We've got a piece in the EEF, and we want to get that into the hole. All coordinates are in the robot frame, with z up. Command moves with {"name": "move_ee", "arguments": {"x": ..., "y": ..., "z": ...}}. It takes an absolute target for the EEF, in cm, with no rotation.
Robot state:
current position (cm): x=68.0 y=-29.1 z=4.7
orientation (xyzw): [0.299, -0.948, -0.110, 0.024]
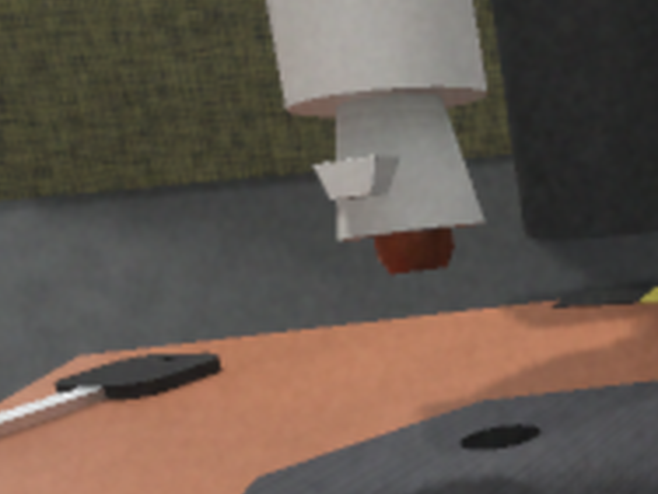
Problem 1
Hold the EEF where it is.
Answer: {"name": "move_ee", "arguments": {"x": 68.0, "y": -29.1, "z": 4.7}}
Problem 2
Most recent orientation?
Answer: [0.299, -0.948, -0.110, 0.024]
